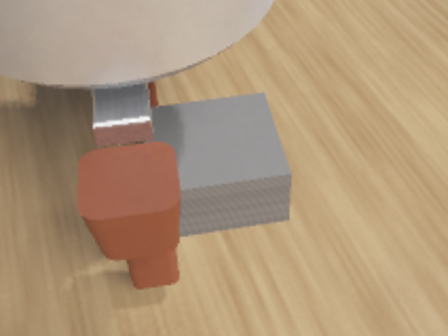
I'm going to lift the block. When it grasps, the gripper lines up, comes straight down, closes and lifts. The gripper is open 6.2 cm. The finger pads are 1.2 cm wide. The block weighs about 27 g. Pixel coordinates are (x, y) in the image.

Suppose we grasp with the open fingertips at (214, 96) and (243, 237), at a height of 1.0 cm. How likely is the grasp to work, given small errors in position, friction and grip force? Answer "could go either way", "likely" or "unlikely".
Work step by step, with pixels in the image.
Way in: clear.
The fingers overlap it by 1.0 cm from their tips.
Width at the pads: 3.6 cm
Once gripped, the pads press on it head-on.
Weight: about 27 g
Center of mass: (213, 163), 0.4 cm horizontally from the middle of where it's gripped
The pads can hold that.
Answer: likely
